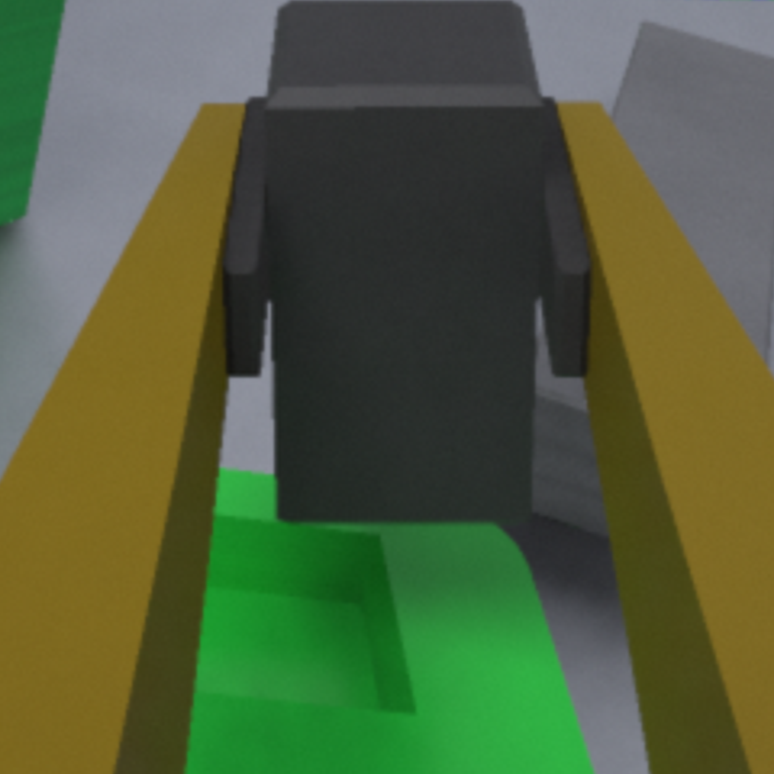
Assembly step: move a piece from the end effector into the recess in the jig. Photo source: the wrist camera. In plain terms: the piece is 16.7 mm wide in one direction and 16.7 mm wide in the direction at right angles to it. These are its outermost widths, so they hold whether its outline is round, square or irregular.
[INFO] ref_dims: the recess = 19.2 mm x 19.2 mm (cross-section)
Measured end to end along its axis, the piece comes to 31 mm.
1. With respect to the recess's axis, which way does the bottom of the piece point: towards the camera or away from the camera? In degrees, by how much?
3° away
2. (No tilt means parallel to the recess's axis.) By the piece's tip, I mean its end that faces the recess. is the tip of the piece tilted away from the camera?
yes
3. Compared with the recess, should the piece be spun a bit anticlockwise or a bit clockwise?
anticlockwise
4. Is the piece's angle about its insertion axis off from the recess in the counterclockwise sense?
No.
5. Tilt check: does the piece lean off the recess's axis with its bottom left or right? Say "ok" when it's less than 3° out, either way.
Right
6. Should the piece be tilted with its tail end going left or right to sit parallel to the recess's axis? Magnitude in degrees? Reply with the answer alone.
13° right
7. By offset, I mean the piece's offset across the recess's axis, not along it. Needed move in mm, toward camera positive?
5 mm
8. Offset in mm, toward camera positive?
-5 mm
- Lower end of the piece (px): (401, 459)
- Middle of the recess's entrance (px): (264, 603)
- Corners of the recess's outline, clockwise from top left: (126, 503), (379, 534), (417, 714), (127, 684)
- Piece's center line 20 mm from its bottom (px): (401, 201)
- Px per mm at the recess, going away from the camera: 9.0
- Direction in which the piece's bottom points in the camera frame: [0.01, 0.93, 0.36]
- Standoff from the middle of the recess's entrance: 11 mm
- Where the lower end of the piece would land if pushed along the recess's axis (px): (366, 586)
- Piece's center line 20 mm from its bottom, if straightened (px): (470, 205)
